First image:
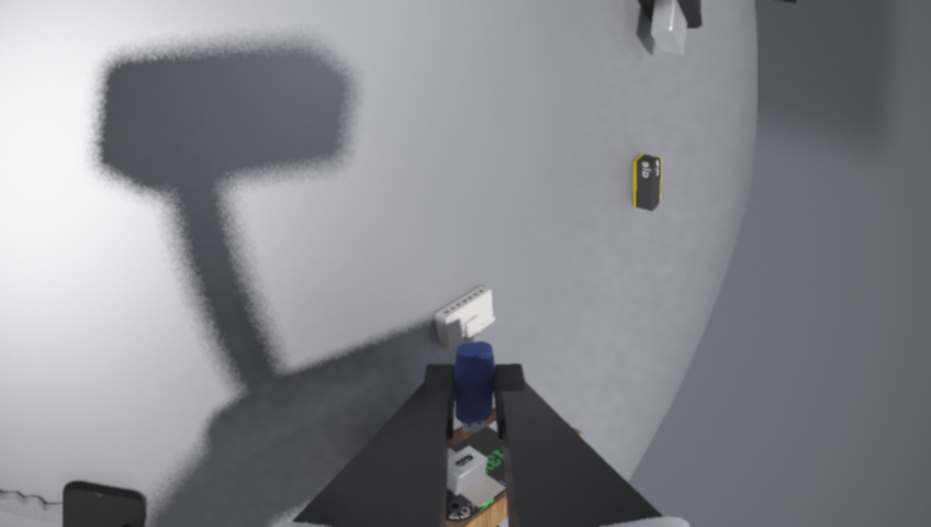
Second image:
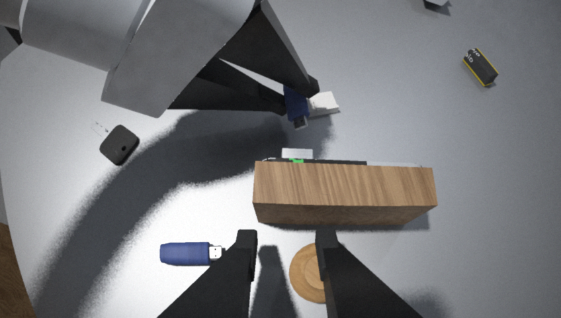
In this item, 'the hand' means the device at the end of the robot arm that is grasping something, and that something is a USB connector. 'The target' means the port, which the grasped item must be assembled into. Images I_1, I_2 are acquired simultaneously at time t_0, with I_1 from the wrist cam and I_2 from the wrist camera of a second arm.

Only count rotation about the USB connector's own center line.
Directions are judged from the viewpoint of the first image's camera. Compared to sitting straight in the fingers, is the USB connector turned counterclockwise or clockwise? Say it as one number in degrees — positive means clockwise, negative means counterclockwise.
-15.9
